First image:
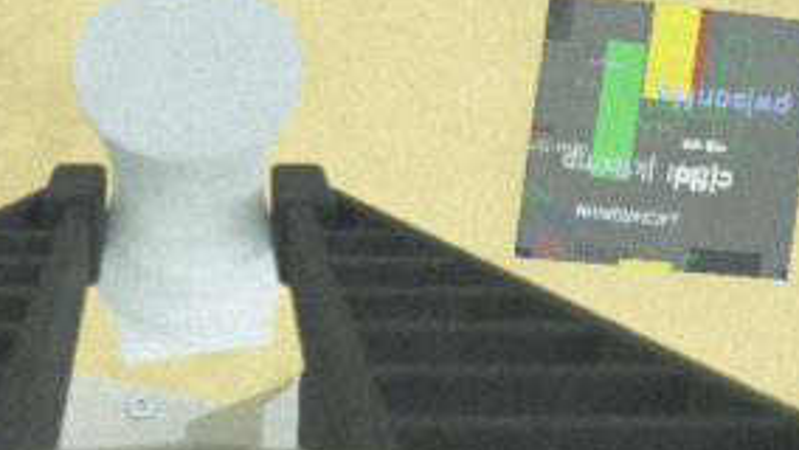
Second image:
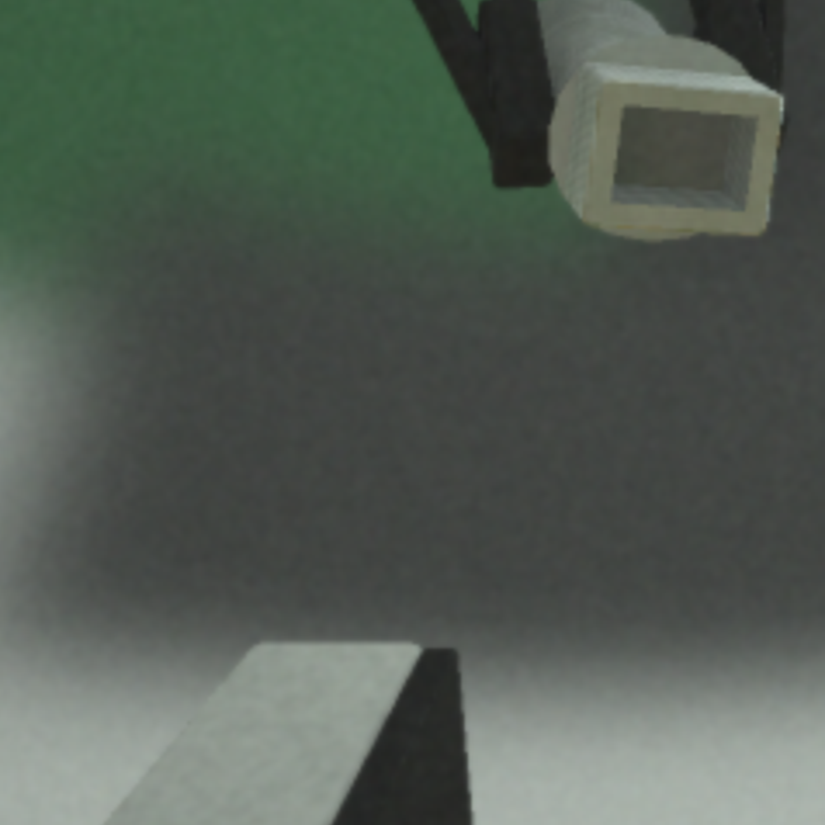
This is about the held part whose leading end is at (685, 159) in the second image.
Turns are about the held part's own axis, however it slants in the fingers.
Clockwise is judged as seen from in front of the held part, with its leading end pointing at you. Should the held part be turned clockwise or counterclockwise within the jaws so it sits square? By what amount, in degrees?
Counterclockwise, 8°
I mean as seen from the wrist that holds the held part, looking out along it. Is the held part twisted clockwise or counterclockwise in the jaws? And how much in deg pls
Counterclockwise, 8°
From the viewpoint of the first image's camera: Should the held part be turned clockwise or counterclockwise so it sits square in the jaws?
Clockwise
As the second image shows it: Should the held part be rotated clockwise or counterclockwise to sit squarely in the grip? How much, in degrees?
Counterclockwise, 8°
